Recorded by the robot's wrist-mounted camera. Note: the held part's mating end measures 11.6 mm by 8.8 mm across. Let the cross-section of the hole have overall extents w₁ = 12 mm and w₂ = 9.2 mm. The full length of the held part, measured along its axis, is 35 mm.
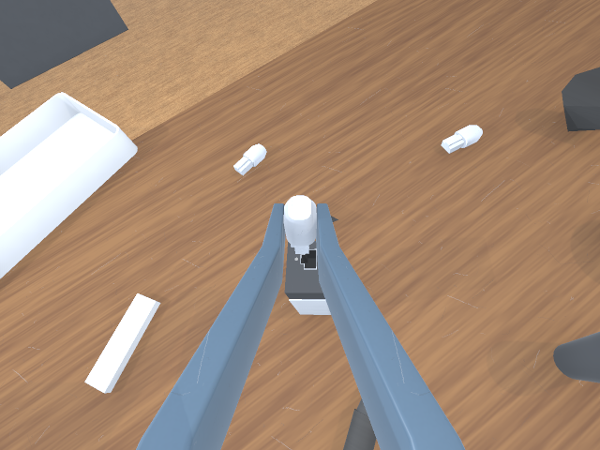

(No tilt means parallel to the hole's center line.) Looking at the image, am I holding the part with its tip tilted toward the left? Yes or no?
Yes
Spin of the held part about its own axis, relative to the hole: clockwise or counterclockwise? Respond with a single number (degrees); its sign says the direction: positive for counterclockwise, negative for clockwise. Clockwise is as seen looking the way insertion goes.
2
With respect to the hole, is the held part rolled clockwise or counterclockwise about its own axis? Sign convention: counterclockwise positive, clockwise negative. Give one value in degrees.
2
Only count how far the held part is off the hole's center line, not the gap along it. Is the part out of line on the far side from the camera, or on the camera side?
On the camera side, 4.2 mm.
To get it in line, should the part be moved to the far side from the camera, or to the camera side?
To the far side from the camera, 4.2 mm.
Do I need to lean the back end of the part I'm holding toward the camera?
No.
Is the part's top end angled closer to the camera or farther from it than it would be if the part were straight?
It's angled closer to the camera.
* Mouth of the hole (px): [310, 259]
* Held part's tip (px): [302, 242]
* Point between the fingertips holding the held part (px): [300, 221]
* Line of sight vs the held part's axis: 23°
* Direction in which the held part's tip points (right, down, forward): [0.03, 0.46, 0.89]
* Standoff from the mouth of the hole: 35.4 mm
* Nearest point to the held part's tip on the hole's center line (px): [302, 234]
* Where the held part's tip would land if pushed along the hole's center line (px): [310, 266]
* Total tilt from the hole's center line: 6°
